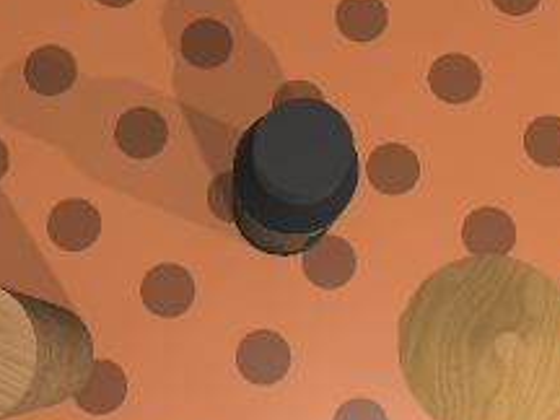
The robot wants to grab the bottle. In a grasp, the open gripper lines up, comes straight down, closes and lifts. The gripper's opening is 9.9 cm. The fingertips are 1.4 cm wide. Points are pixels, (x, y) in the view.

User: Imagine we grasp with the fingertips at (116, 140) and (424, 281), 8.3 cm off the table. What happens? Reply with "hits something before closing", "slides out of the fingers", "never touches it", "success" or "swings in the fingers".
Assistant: slides out of the fingers
